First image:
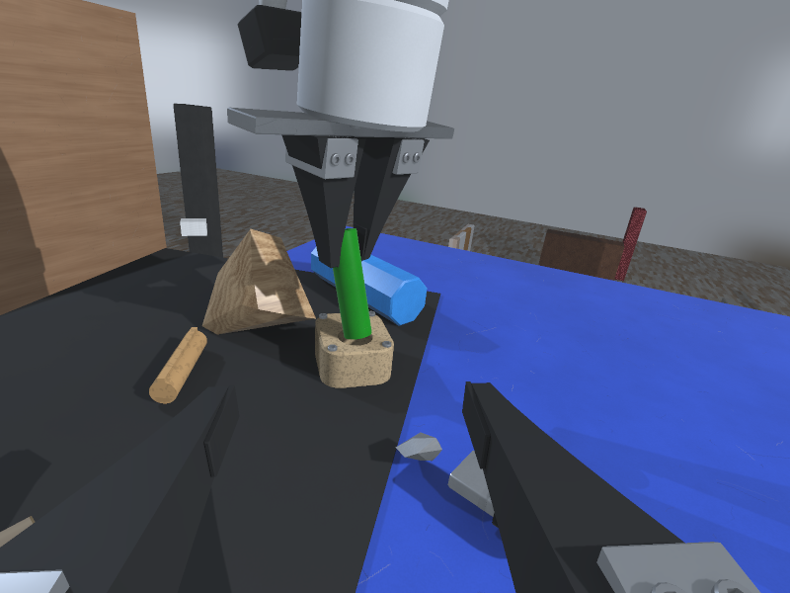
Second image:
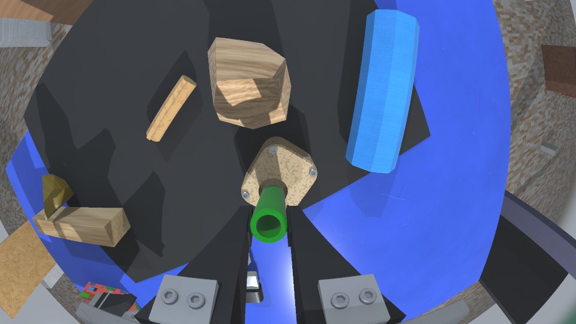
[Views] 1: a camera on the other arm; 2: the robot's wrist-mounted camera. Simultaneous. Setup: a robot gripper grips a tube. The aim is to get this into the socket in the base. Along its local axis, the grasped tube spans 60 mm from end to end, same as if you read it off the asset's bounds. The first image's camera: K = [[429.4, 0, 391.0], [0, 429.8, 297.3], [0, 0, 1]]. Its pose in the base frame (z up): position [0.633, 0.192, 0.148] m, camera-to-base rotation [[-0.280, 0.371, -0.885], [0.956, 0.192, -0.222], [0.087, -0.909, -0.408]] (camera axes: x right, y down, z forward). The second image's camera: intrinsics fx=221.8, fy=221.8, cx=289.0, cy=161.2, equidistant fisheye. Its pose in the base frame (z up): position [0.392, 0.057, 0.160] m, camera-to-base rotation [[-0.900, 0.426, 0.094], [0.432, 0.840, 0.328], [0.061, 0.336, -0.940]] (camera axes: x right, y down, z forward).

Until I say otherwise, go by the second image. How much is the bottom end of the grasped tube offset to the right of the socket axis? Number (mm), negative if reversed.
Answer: -0.1
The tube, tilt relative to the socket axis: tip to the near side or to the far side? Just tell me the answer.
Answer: Far side
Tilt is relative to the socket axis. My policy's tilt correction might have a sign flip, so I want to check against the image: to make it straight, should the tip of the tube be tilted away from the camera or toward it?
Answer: The tip should be tilted toward the camera.
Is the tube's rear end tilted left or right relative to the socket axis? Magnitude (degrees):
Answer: 2 degrees left
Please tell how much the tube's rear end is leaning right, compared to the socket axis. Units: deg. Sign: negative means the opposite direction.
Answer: -2
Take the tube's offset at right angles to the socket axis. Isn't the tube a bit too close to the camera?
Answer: No
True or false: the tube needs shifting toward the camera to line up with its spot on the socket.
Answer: True
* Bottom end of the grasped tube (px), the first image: [358, 334]
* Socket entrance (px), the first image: [355, 336]
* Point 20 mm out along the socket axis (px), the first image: [357, 305]
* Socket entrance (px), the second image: [273, 191]
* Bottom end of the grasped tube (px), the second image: [272, 195]
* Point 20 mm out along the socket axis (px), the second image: [272, 206]
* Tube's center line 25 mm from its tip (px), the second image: [271, 205]
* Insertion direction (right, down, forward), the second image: [-0.06, -0.34, 0.94]
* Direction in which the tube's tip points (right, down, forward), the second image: [-0.04, -0.07, 1.00]
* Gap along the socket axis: 2.3 mm
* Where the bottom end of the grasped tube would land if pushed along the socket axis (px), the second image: [273, 194]
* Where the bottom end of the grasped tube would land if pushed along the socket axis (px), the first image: [357, 337]
